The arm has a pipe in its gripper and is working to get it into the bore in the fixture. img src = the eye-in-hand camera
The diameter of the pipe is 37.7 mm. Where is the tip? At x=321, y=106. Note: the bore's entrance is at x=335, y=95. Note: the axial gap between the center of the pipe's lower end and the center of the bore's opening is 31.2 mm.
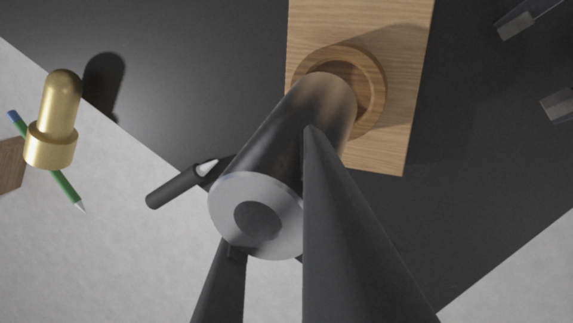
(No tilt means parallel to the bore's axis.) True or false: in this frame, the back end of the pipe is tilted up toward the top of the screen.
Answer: False
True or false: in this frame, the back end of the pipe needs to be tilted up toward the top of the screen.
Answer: True
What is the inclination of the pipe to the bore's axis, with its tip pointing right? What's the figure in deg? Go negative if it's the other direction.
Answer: 0
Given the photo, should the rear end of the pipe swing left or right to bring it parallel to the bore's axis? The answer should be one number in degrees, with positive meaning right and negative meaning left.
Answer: 0
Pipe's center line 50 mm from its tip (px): x=295, y=154
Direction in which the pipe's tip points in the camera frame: [0.30, -0.52, 0.80]
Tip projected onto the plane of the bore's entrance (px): x=333, y=95
